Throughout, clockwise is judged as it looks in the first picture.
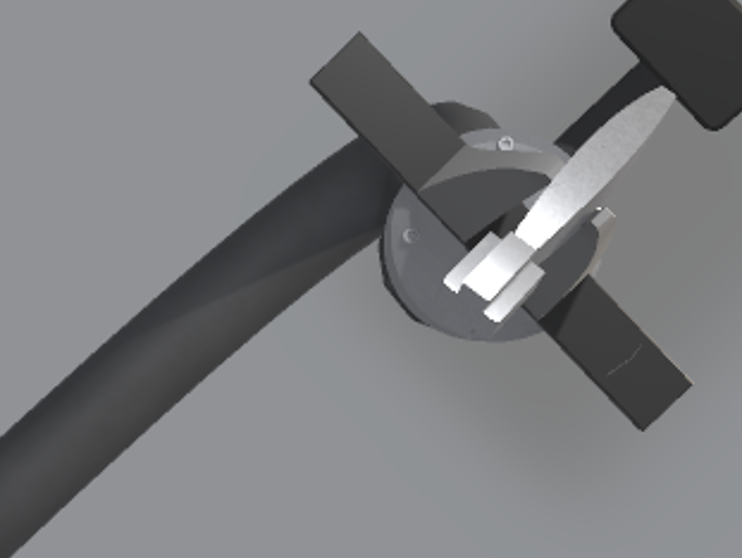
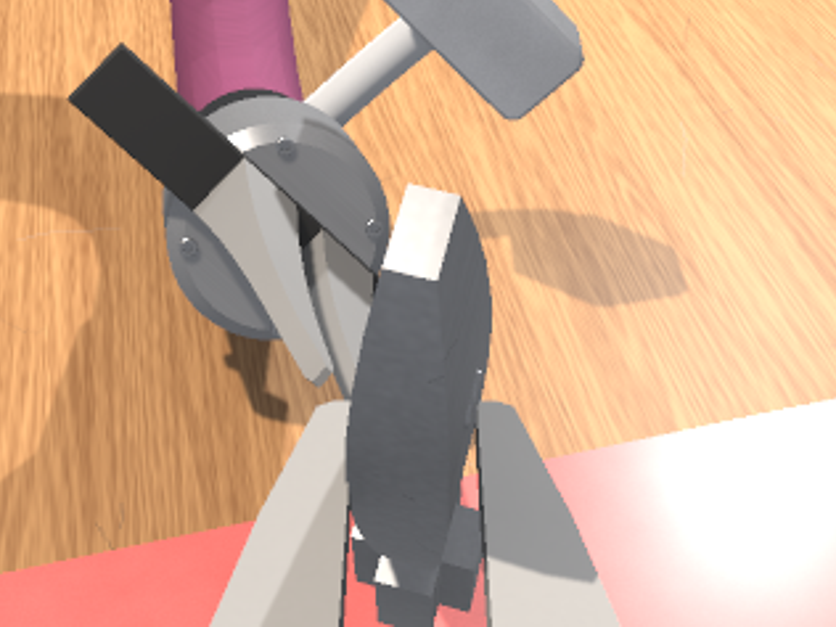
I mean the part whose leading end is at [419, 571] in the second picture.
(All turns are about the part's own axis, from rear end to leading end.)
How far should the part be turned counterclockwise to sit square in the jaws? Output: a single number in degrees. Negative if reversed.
-14.9
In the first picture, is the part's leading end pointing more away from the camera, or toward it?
toward
